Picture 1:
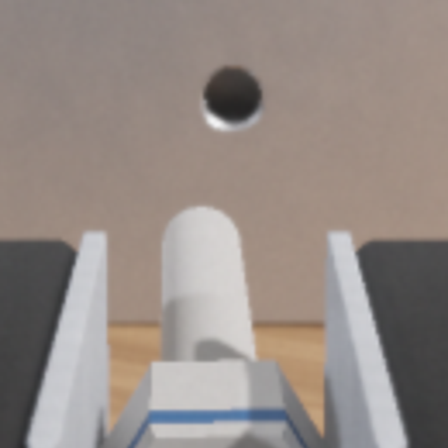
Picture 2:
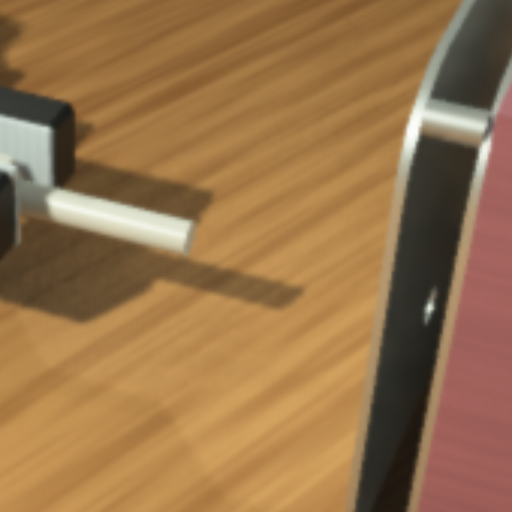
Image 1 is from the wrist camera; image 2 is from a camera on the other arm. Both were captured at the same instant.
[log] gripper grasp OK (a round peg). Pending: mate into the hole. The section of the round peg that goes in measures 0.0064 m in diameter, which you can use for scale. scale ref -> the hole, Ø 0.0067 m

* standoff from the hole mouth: 45.0 mm
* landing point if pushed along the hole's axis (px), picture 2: (425, 298)
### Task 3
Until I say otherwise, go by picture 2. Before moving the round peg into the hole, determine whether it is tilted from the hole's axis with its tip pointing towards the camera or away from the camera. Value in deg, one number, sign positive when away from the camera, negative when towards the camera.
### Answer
2
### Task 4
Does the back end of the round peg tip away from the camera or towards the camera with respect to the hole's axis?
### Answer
towards
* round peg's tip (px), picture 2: (189, 238)
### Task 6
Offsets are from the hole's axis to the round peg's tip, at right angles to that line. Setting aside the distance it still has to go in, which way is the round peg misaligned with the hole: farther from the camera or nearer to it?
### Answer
Farther
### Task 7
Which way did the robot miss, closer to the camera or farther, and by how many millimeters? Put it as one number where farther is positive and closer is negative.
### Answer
+3.1 mm
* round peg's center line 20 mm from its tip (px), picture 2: (90, 214)
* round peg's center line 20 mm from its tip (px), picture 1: (206, 339)
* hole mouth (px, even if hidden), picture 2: (421, 304)
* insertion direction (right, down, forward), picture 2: [0.93, 0.27, -0.27]
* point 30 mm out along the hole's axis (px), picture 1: (236, 177)
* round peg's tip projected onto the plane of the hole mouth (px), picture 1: (205, 106)
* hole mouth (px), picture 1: (232, 98)
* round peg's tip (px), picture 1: (201, 244)
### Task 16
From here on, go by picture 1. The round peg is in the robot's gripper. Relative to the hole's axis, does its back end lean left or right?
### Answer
right
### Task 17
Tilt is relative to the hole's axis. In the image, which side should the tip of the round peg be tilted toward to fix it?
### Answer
Right
